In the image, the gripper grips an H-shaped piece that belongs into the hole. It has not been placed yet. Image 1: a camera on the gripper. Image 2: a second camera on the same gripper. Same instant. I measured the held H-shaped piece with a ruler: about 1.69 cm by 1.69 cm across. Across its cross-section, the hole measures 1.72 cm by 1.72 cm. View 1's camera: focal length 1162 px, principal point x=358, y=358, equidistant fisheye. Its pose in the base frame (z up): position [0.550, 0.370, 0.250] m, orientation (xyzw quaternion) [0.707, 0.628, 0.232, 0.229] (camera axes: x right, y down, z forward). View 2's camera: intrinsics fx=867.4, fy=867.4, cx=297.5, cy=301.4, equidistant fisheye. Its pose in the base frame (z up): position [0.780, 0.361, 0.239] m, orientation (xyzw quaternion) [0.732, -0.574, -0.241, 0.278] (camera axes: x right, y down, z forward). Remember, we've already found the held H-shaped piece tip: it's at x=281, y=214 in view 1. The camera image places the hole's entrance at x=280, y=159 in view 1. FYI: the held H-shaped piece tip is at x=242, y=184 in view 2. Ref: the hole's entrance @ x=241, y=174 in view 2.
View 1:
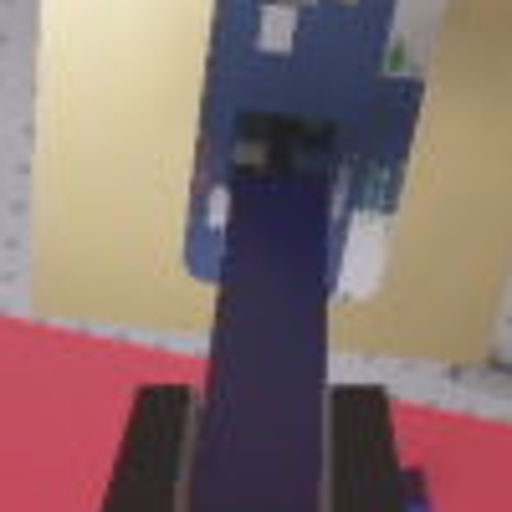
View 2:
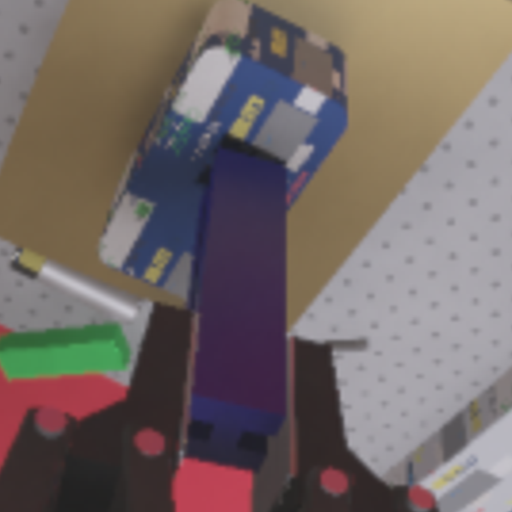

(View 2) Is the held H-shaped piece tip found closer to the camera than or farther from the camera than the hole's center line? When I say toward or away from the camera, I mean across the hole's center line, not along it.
Closer

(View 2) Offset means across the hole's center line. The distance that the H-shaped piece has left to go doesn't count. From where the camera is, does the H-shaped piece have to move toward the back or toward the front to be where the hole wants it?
back

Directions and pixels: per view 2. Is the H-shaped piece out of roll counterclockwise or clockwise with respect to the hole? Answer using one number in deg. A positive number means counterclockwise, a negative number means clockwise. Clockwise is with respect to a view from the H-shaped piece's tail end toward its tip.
10

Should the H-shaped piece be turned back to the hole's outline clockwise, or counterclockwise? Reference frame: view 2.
clockwise

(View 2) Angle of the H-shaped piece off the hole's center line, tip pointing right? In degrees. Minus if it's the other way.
-2

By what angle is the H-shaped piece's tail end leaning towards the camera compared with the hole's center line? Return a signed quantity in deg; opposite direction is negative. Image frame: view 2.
3

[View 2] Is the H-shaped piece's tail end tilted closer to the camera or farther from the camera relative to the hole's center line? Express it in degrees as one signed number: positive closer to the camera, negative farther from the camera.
3

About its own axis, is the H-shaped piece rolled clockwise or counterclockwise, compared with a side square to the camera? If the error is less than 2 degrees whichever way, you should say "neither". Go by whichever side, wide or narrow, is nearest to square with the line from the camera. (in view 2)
Clockwise

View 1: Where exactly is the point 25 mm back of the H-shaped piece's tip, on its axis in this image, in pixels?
x=275, y=299

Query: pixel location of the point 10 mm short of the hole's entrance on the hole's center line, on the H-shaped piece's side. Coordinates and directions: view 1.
x=279, y=185

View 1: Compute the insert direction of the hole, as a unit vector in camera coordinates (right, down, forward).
[-0.04, -0.61, 0.79]

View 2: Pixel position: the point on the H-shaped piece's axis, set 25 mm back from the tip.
x=237, y=247

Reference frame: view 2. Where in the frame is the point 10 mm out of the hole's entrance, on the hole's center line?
x=238, y=197

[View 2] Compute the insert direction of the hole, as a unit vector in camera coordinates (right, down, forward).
[0.03, -0.68, 0.73]

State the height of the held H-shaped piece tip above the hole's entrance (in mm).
12

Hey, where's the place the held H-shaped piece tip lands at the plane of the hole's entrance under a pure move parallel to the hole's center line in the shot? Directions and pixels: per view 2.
x=246, y=158

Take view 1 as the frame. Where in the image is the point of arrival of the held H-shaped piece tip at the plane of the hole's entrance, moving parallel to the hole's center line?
x=282, y=183
